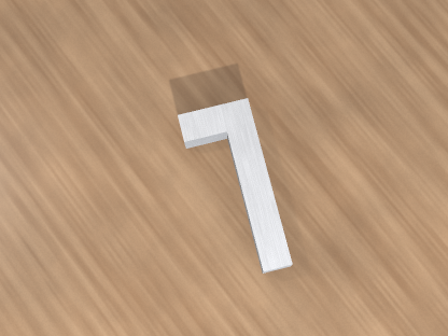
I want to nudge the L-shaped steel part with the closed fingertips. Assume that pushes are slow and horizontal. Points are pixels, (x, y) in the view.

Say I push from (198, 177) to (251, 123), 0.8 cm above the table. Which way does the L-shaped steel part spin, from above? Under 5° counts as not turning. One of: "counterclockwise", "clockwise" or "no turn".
clockwise
